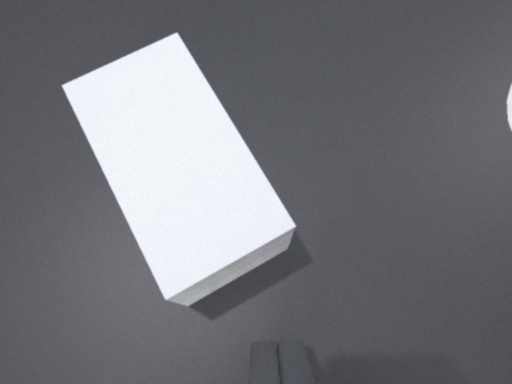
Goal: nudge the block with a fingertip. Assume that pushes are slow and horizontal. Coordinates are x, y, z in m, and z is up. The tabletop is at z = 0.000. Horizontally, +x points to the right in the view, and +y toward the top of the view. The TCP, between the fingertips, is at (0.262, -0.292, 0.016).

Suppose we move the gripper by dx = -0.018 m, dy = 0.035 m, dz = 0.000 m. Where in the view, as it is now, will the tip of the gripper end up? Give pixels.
(223, 258)

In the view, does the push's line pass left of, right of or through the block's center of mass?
Through it

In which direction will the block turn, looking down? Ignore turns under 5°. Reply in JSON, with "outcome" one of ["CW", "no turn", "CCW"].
{"outcome": "no turn"}
